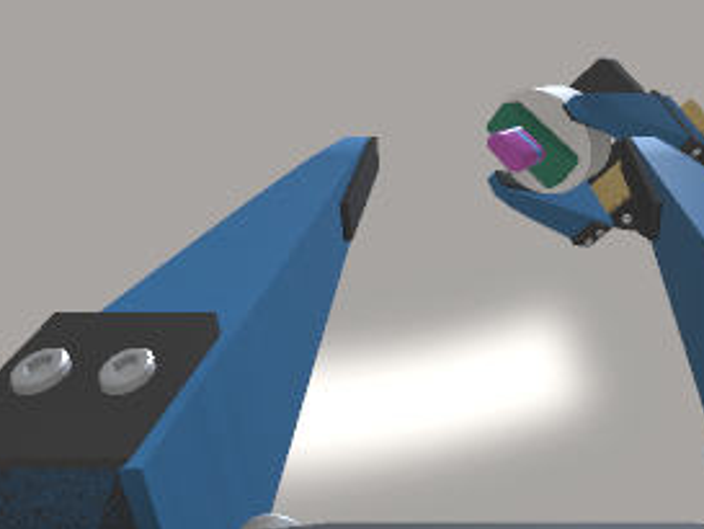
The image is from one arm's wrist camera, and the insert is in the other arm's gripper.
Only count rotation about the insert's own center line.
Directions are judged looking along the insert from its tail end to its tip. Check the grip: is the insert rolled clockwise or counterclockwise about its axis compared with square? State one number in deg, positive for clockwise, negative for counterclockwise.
7

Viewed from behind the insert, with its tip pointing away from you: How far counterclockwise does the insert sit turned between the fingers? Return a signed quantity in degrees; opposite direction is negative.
-7
